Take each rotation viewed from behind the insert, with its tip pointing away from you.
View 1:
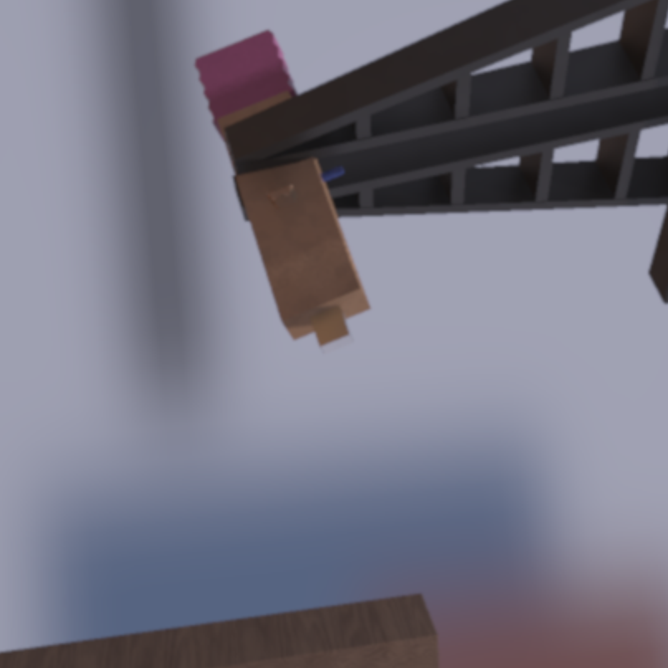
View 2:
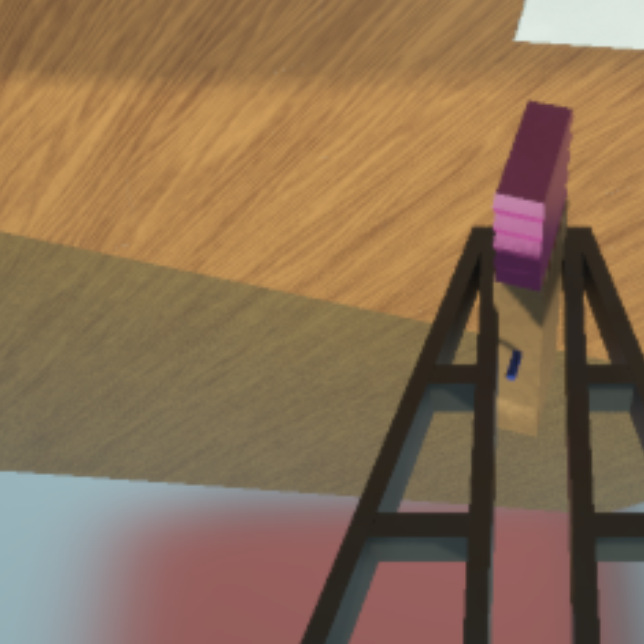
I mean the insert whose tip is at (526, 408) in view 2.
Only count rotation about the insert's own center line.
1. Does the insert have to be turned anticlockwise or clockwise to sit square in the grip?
Anticlockwise
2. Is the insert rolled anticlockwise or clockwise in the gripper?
Clockwise
